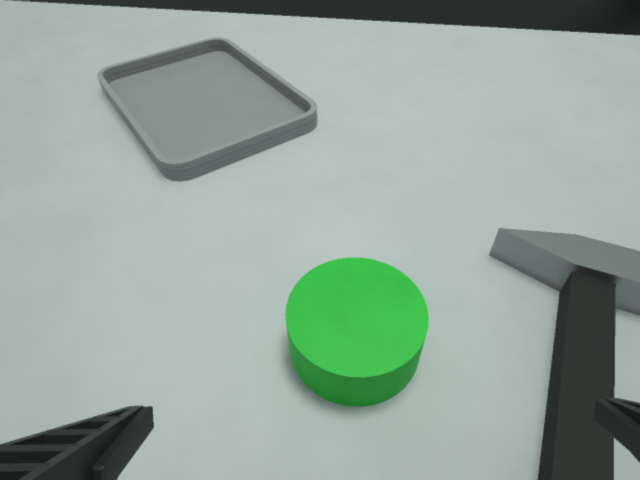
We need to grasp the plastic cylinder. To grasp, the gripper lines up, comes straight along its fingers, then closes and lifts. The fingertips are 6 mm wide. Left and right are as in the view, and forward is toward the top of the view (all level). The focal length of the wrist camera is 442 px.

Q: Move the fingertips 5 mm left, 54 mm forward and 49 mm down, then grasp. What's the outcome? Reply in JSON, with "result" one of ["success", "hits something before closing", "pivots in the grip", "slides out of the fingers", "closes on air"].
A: {"result": "success"}

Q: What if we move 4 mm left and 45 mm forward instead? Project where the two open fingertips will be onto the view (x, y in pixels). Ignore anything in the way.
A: (179, 272) and (518, 265)
